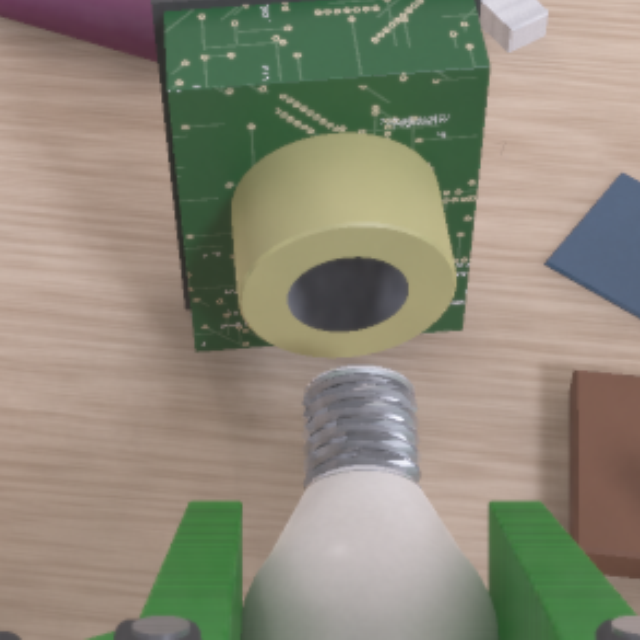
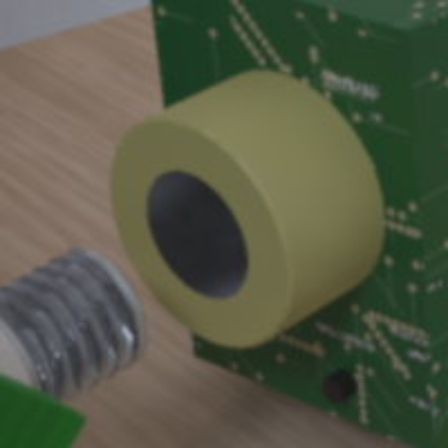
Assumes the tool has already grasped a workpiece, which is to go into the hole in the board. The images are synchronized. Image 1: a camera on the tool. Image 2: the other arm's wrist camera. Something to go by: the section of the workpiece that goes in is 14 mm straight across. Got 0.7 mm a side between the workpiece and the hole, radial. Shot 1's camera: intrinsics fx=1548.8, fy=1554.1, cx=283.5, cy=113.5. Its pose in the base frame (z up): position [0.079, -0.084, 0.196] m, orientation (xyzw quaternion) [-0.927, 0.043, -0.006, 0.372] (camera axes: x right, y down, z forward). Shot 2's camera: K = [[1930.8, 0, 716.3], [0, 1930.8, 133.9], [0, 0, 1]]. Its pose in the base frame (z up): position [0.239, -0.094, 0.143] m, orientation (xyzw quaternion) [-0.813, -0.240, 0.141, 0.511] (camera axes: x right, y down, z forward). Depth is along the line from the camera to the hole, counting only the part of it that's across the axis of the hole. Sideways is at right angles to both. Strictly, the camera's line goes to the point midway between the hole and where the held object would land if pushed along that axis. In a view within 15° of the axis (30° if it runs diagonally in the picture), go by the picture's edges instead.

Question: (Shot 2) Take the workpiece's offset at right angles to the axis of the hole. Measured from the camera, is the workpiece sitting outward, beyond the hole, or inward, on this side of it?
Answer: Outward
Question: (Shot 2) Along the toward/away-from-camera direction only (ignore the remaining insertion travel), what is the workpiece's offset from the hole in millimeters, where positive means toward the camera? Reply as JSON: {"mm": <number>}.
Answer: {"mm": -1.4}
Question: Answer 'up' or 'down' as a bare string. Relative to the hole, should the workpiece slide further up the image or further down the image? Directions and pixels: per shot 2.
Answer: up
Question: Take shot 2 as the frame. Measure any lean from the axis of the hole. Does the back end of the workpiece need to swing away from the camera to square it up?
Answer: No
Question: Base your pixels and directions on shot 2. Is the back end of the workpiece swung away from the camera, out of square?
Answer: Yes
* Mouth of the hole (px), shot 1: (348, 295)
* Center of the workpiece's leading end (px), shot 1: (359, 391)
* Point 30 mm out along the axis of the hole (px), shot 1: (378, 509)
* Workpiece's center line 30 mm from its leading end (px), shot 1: (367, 635)
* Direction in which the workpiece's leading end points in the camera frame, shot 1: [0.00, -0.77, 0.64]
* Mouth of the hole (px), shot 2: (196, 235)
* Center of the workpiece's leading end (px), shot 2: (108, 303)
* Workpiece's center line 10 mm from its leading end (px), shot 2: (27, 349)
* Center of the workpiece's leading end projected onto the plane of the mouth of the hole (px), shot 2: (198, 253)
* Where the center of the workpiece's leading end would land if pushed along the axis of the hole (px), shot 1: (347, 306)
